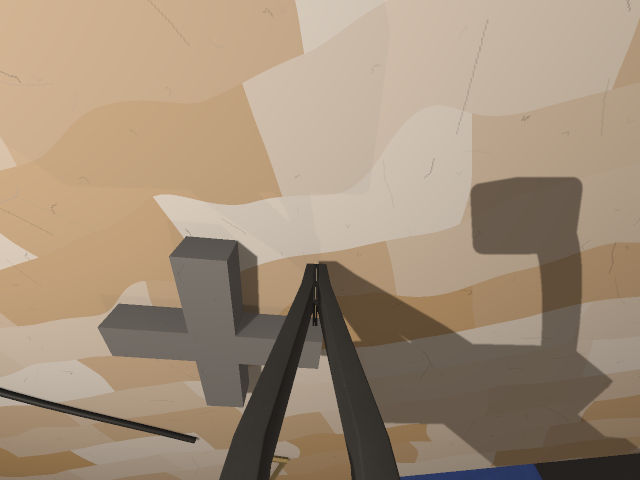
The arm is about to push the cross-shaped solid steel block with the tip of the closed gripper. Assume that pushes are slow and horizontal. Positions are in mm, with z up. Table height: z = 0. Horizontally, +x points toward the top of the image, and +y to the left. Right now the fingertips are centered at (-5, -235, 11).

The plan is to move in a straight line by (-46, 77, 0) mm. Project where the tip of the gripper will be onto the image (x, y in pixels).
(202, 329)

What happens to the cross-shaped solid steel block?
It slides, and turns counterclockwise by about 15° (seen from above).
